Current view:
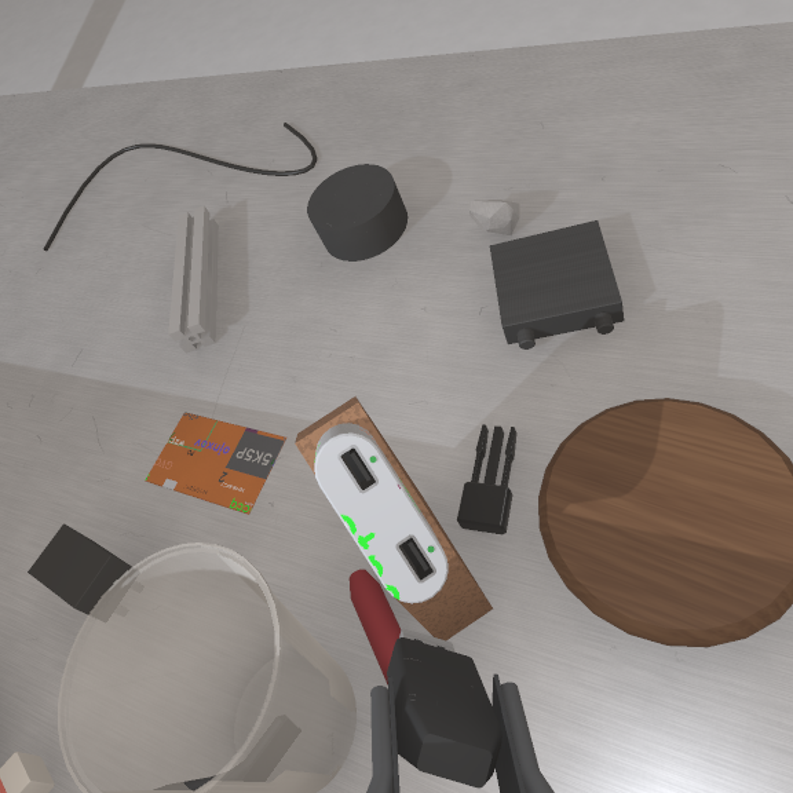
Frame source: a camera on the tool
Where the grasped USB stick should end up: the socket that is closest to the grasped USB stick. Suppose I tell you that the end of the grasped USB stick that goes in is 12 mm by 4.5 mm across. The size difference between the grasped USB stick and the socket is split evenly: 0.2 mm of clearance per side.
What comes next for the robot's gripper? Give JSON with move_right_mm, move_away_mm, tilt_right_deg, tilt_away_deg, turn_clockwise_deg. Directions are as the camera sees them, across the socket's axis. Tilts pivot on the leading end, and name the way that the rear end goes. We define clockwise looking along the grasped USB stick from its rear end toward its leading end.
{"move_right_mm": 5.3, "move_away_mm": -1.8, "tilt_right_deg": 1, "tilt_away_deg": 4, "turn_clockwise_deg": 41}

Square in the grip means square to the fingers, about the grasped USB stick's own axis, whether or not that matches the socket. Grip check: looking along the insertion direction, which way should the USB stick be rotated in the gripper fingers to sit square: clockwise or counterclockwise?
Counterclockwise

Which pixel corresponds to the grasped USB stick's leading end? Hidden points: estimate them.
[424, 644]

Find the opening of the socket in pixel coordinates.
[416, 558]

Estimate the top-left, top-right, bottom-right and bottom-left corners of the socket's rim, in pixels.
[398, 546], [411, 536], [434, 571], [420, 580]

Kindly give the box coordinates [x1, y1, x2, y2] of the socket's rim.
[398, 536, 434, 580]

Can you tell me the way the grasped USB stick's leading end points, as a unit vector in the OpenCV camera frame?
[-0.02, 0.07, 1.00]

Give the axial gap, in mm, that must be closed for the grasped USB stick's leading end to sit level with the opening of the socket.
49.1 mm

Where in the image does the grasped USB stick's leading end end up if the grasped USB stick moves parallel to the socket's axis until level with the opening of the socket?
[401, 570]
